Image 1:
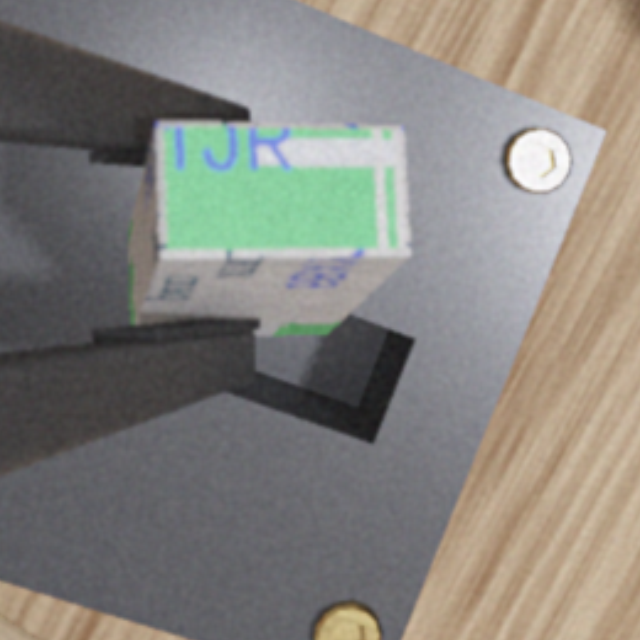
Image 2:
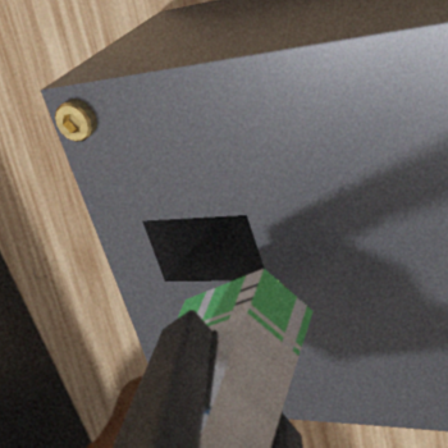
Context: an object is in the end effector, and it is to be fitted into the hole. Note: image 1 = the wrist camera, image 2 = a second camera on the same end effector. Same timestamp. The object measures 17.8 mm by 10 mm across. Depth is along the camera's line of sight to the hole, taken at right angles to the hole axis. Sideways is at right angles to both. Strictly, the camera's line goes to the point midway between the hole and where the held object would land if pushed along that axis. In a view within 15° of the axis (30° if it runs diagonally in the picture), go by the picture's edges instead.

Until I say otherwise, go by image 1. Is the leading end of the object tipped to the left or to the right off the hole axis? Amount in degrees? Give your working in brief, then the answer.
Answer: Leading end at (228, 285)
30 mm back along its center line: (270, 215)
If it were straight, that would be at (226, 321)
The difference has a component of 46.4 px to the right
At about 13.44 px/mm, that's 46.4 / 13.44 = 3.5 mm
Its tail end leans asin(3.5 / 30) = 7° that way, so its leading end points to the left
Answer: left, 7°

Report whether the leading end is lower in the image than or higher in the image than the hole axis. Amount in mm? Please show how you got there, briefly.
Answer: Leading end at (228, 285), hole at (303, 358)
Gap along the axis ≈ 7.0 mm
Pushed straight in, it lands at (229, 278)
Its miss has a component of 82.1 px toward the top of the picture
Scale that way ≈ 10.09 px/mm
Offset = 82.1 / 10.09 = 8.1 mm
Answer: higher, 8.1 mm

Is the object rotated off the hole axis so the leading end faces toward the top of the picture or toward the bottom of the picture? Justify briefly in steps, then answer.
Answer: Leading end at (228, 285)
30 mm back along its center line: (270, 215)
If it were straight, that would be at (226, 321)
The difference has a component of 103.3 px toward the top of the picture
At about 12.95 px/mm, that's 103.3 / 12.95 = 8.0 mm
Its tail end leans asin(8.0 / 30) = 15° that way, so its leading end points toward the bottom of the picture
Answer: down

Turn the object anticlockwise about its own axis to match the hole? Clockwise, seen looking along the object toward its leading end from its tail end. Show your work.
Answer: Across its leading end, its midline runs from (134, 286) to (319, 283)
Matched to the hole, that would run from (140, 252) to (313, 316)
So it's rolled about 22° anticlockwise
Answer: no

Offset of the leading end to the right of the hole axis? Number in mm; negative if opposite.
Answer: -7.0

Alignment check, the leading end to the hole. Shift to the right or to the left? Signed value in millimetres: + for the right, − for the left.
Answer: 7.0
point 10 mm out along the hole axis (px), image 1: (307, 372)
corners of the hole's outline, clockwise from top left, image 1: (231, 269), (416, 338), (373, 444), (187, 379)
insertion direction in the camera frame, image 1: [-0.26, -0.08, 0.96]
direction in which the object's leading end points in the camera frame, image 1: [-0.36, 0.19, 0.91]
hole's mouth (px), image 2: (203, 249)
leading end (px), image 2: (247, 302)
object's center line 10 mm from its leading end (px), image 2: (225, 361)
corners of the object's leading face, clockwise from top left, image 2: (190, 298), (264, 269), (309, 307), (232, 332)
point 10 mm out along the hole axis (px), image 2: (173, 286)
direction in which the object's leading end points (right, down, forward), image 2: [0.33, -0.65, 0.68]
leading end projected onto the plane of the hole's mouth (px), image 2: (266, 275)

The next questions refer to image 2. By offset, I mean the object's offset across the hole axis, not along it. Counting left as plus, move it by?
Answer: 10.0 mm

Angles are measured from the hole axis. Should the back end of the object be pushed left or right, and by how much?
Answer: Left, 12°

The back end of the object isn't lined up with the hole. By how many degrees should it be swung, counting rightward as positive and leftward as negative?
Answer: -12°
